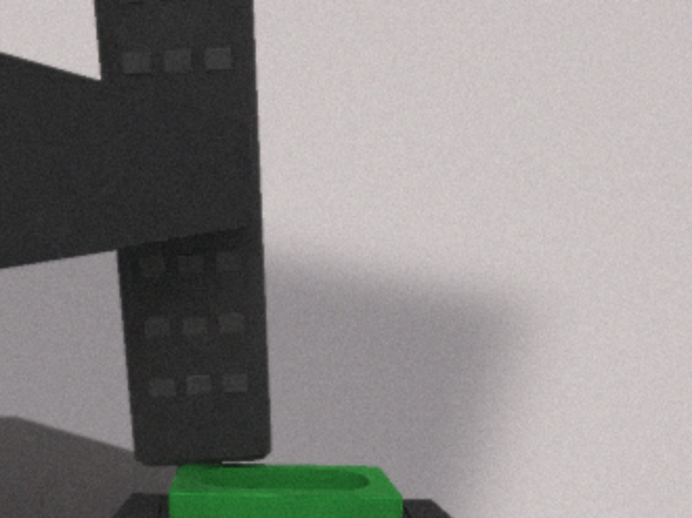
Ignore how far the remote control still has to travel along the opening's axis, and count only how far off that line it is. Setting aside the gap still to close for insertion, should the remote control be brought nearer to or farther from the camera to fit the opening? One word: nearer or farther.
nearer
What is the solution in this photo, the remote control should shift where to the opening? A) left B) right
B
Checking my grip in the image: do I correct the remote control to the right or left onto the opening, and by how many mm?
Right, 17 mm
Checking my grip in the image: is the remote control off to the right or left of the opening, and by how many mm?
Left, 17 mm
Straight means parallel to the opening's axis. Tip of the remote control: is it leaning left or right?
Right.
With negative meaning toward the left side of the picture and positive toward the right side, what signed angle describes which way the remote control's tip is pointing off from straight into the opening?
+4.1°
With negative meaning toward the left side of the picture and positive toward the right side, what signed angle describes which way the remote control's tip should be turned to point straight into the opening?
-4.1°
